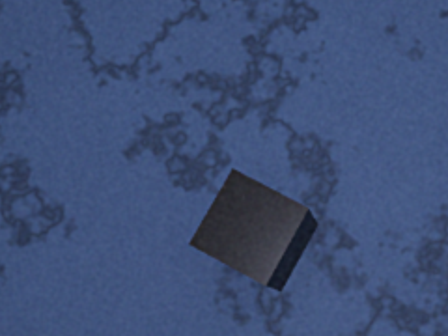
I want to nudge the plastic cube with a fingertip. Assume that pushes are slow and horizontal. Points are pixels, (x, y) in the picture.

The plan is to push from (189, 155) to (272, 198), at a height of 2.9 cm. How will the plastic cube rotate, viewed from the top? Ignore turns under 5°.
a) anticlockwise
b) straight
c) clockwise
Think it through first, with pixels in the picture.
In the picture, it goes mostly right.
The center of mass is at (258, 233). Projected to the push's height, it's at (254, 230).
The push's line passes above the center of mass.
Pushing right, above the center of mass, turns it clockwise.
Answer: c
